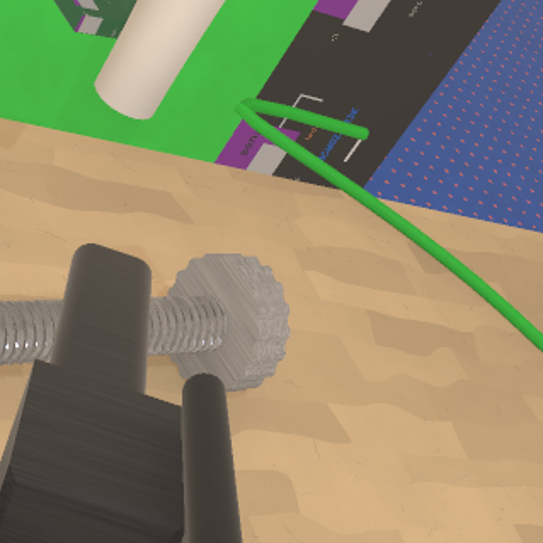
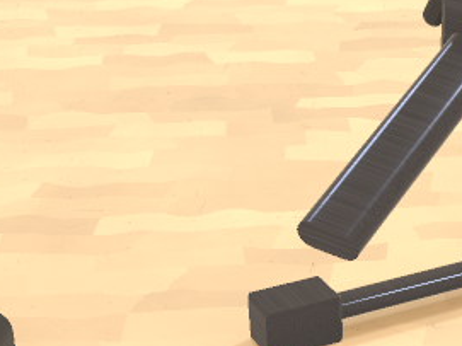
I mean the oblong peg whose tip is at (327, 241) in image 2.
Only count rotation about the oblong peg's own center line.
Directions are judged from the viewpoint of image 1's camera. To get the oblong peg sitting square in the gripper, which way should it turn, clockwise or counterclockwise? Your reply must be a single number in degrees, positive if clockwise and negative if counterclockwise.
-19

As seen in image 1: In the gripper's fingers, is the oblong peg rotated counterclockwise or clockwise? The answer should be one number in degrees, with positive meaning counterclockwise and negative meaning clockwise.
-19

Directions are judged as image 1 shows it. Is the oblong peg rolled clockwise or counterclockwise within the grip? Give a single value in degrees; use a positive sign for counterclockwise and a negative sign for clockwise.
-19

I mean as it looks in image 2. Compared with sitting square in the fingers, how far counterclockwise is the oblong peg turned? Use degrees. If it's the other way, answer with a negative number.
+19

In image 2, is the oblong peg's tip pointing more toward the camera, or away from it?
Toward
